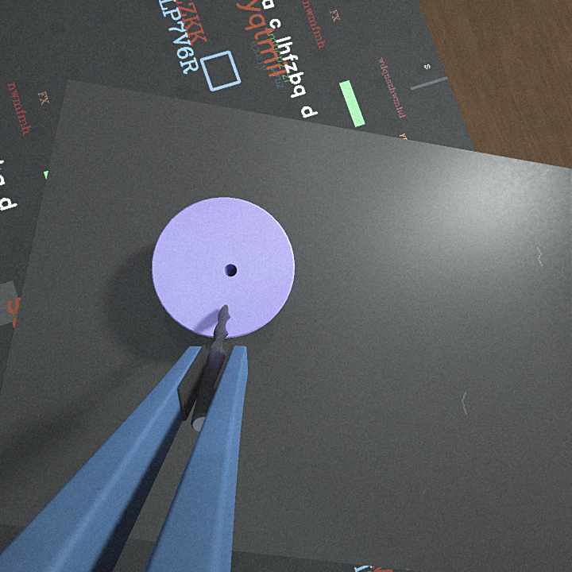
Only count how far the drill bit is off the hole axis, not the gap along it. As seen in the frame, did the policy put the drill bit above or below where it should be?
Below
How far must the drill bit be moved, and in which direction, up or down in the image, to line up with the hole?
18.8 mm up
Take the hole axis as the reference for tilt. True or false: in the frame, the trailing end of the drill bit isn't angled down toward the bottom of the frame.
False
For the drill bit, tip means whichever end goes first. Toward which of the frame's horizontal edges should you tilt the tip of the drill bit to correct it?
Toward the bottom edge
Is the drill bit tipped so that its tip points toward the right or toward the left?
Its tip points toward the left.
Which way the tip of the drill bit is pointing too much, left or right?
It points too much to the left.
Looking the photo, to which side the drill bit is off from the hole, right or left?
Left
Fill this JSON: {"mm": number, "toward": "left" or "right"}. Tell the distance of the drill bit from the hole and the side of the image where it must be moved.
{"mm": 1.5, "toward": "right"}
